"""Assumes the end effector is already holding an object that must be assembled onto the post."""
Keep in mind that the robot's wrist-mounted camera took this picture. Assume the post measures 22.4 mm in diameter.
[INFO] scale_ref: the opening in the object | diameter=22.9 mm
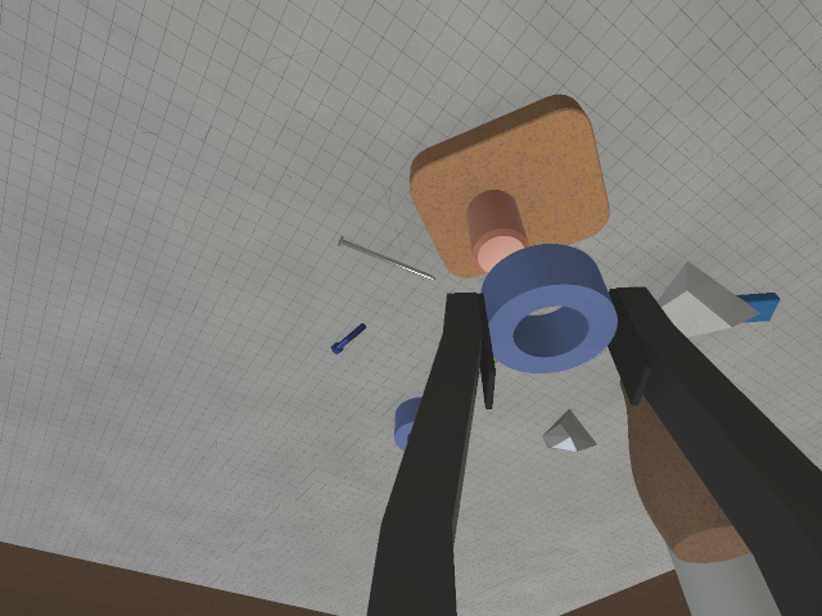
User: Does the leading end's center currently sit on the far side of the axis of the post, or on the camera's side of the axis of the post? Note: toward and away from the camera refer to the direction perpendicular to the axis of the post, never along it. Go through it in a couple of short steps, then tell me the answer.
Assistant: Leading end at (539, 291), post at (501, 256)
Gap along the axis ≈ 28.8 mm
Pushed straight on, it lands at (525, 244)
Its miss has a component of 5.2 px towards the camera
Scale that way ≈ 2.13 px/mm
Offset = 5.2 / 2.13 = 2.4 mm
Answer: Camera's side
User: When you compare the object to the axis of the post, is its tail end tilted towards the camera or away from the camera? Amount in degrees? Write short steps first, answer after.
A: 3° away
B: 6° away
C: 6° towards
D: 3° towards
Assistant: If it were straight, the object would be seen about 41° from end-on
It's seen about 44° from end-on
Its tail end leans 44 - 41 = 3° away from the camera, so its leading end points towards the camera
Answer: A
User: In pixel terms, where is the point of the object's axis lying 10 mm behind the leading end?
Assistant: (545, 311)
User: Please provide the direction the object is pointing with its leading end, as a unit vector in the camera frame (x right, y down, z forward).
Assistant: [0.00, -0.70, 0.71]
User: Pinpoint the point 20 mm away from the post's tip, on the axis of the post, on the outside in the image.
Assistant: (508, 288)
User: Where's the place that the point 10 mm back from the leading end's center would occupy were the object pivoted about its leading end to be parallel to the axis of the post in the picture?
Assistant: (545, 310)
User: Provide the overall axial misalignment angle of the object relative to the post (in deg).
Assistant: 3
